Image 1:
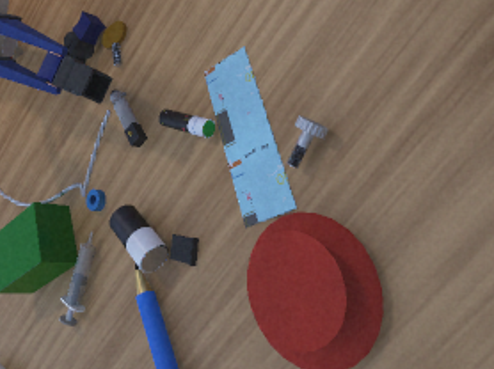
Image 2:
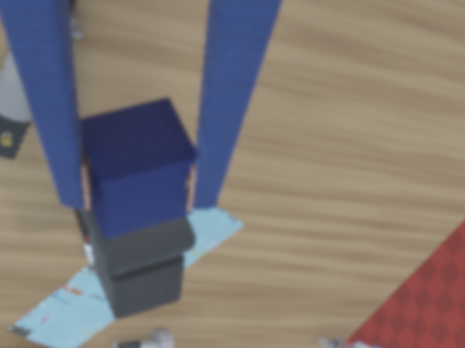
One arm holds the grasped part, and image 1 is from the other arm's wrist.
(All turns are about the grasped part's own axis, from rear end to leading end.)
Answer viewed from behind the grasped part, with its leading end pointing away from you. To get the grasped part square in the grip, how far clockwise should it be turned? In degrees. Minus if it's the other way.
20
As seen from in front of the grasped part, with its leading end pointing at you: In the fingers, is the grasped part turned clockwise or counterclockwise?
clockwise
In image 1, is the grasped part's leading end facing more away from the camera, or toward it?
toward
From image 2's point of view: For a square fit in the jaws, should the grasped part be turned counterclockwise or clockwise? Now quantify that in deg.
20° clockwise
